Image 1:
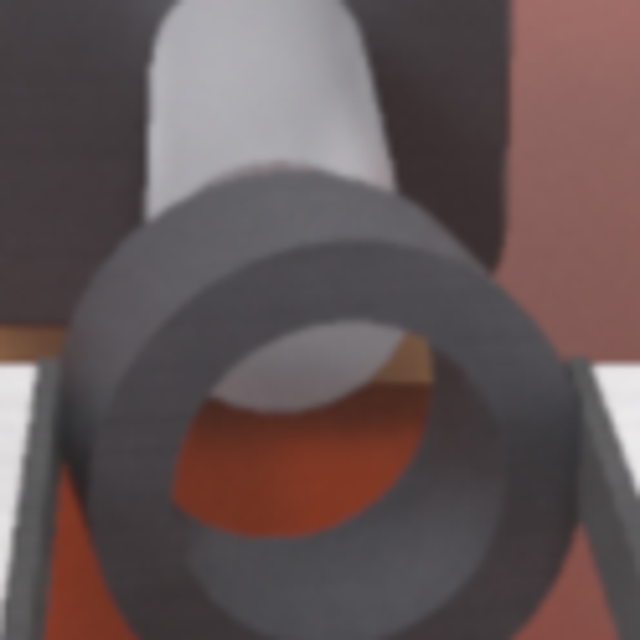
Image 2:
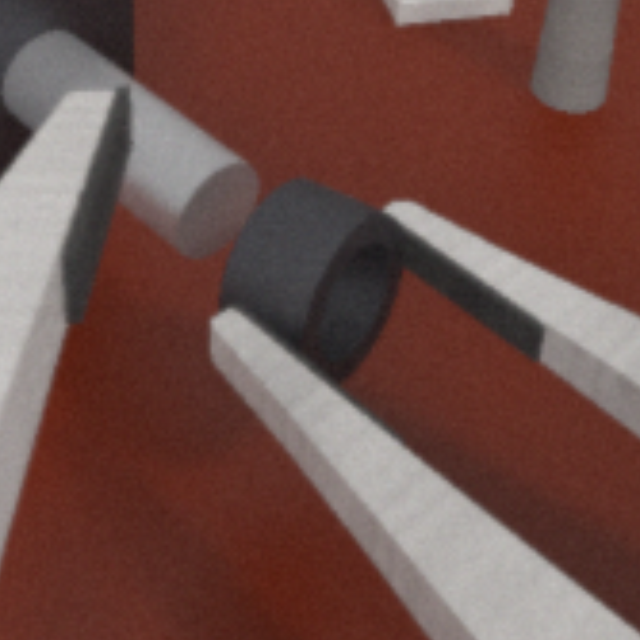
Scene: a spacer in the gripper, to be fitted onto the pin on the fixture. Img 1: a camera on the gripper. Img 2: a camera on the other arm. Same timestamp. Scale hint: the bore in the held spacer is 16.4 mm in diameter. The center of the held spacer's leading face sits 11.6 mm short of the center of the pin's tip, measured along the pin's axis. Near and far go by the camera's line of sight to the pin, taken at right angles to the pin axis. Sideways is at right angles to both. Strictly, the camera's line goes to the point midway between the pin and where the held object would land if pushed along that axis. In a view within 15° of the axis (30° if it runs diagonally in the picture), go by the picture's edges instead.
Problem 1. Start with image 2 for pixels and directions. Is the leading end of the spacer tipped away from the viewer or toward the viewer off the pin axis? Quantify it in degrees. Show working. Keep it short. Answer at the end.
Leading end at (273, 262)
10 mm back along its center line: (333, 291)
If it were straight, that would be at (325, 303)
The difference has a component of 1.3 px away from the viewer
At about 3.62 px/mm, that's 1.3 / 3.62 = 0.4 mm
Its rear end leans asin(0.4 / 10) = 2° that way, so its leading end points toward the viewer
=> Toward, 2°
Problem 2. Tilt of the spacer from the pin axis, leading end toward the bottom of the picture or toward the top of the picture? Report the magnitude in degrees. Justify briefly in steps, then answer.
Leading end at (273, 262)
10 mm back along its center line: (333, 291)
If it were straight, that would be at (325, 303)
The difference has a component of 14.8 px toward the top of the picture
At about 7.73 px/mm, that's 14.8 / 7.73 = 1.9 mm
Its rear end leans asin(1.9 / 10) = 11° that way, so its leading end points toward the bottom of the picture
=> Down, 11°
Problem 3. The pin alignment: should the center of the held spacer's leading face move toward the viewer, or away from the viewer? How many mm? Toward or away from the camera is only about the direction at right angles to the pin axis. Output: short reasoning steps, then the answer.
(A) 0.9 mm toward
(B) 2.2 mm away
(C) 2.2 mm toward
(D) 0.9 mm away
Image 2: leading end at (273, 262), pin at (218, 211)
Image 1: leading end at (282, 392), pin at (278, 287)
Let g be the gap along the axis, d the offset away from image 2's camera, and s the offset downward in image 2
s ≈ 0.9 mm
In image 2 it looks 10.1 mm out along the axis: 0.84 g + 0.55 d = 10.1
In image 1 it looks 5.5 mm out along the axis: 0.38 g + 0.78 d + 0.49 s = 5.5
Solving: g = 11.4 mm, d = 0.9 mm
=> A
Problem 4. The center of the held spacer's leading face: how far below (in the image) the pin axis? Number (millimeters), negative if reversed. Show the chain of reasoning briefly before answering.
Leading end at (273, 262), pin at (218, 211)
Gap along the axis ≈ 11.6 mm
Pushed straight on, it lands at (216, 218)
Its miss has a component of 6.5 px toward the bottom of the picture
Scale that way ≈ 7.25 px/mm
Offset = 6.5 / 7.25 = 0.9 mm
=> 0.9
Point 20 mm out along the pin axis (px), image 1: (292, 441)
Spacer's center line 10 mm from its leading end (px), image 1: (325, 460)
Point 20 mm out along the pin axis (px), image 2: (318, 289)
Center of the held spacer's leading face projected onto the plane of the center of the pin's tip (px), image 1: (275, 307)
